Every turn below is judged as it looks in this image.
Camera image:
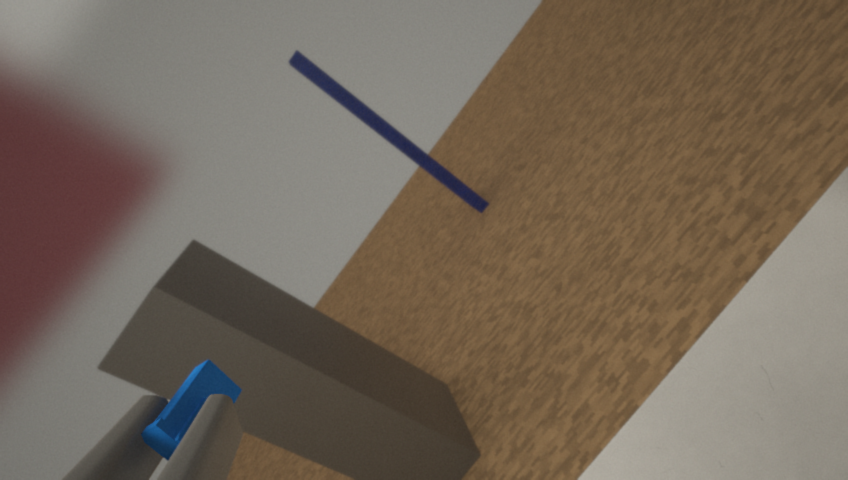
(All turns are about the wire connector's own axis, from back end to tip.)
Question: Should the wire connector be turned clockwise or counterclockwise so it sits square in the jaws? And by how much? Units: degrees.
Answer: clockwise, 31.9°
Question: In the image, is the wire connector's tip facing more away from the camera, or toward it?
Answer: away
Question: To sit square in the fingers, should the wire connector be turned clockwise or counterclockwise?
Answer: clockwise
